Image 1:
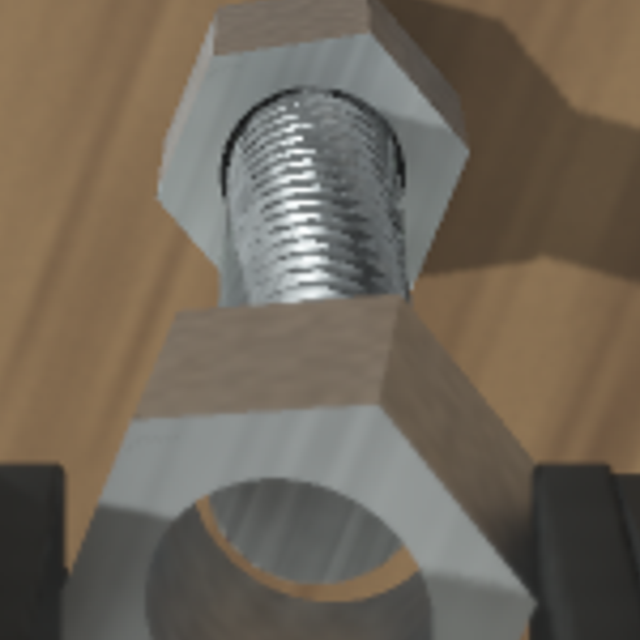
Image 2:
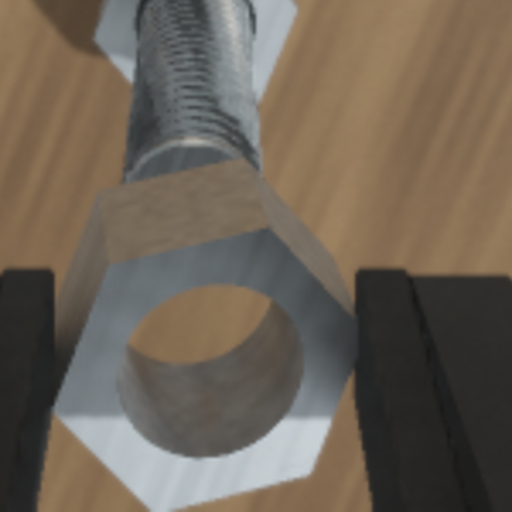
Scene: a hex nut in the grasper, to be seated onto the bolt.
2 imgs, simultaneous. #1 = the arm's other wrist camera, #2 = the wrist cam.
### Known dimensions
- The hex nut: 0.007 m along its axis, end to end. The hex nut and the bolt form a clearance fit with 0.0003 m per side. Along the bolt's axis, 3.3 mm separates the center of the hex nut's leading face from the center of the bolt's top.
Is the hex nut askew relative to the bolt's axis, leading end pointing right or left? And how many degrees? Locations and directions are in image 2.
Left, 9 degrees
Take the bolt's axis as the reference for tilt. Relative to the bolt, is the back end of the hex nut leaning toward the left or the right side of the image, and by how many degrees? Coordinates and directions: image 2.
Toward the right side, 9 degrees
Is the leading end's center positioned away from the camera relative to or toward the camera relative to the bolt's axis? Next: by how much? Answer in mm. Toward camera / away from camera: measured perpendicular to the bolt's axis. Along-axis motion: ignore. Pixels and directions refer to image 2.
Away, 2.3 mm
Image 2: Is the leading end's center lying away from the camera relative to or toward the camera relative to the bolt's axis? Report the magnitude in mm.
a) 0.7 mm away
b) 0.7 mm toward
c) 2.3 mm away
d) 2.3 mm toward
c
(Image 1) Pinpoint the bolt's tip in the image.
(317, 487)
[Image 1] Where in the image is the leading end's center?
(319, 480)
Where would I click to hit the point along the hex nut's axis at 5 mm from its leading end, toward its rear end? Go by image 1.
(296, 576)
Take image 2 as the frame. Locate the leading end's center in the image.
(191, 285)
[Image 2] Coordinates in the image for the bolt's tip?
(192, 208)
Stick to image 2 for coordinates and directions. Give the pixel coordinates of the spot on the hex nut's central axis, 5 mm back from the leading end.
(206, 347)
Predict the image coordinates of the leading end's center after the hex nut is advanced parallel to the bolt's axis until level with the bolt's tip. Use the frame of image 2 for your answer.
(191, 249)
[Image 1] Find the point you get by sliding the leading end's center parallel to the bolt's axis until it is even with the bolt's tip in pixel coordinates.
(318, 425)
